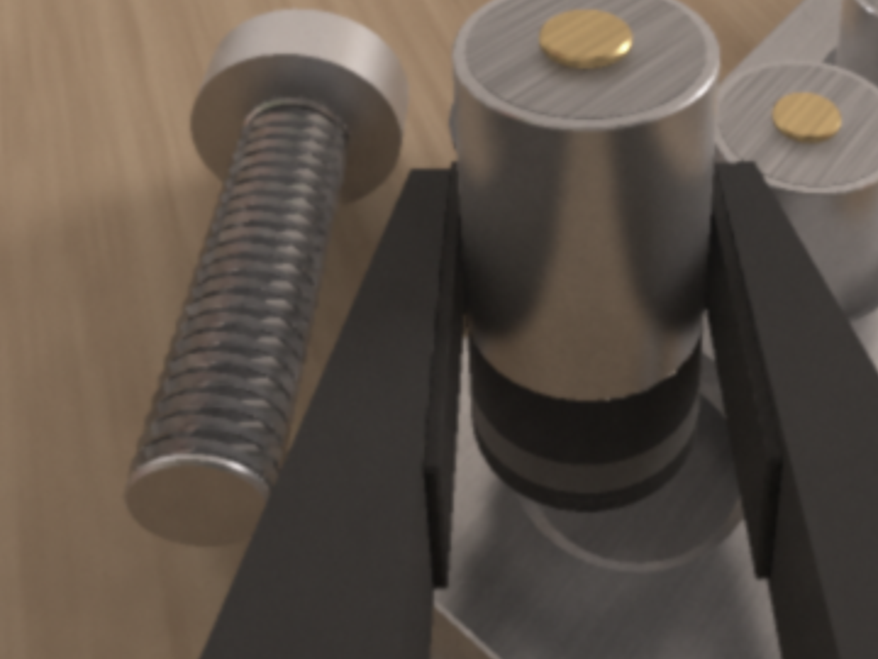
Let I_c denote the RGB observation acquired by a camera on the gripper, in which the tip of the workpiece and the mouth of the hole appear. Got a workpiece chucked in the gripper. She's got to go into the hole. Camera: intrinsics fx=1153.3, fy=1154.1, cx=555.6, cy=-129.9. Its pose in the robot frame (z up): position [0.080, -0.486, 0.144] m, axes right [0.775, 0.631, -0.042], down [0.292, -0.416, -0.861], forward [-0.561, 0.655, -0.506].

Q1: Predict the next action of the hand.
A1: Swing the workpiece's rear end 5.7° towards the camera, pivoting on its tip. Move the workpiece 6 mm right and 3 mm away from the camera. Then guide it straight in.
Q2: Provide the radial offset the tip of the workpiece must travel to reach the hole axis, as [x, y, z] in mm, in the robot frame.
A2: [2.9, 5.6, 0.0]
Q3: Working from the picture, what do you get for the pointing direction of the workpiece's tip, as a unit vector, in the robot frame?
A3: [0.04, -0.10, -0.99]
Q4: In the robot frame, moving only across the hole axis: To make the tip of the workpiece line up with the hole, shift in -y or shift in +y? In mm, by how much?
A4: +y, 6 mm
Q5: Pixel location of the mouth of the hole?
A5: [633, 440]
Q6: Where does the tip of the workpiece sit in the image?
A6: [584, 410]
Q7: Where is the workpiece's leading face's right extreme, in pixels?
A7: [696, 411]
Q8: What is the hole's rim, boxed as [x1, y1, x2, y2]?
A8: [523, 345, 745, 553]
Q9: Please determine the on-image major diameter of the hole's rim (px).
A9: 223 px
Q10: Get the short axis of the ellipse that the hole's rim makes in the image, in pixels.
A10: 206 px
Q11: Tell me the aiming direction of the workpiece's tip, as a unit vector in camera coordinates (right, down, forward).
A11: [0.01, 0.91, 0.42]
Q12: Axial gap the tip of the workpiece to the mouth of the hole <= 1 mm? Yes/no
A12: no
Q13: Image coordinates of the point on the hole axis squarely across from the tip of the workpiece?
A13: [633, 389]
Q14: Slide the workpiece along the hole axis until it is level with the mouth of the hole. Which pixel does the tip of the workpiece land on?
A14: [586, 461]
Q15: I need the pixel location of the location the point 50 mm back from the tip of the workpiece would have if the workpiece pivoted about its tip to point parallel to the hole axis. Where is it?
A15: [568, 76]
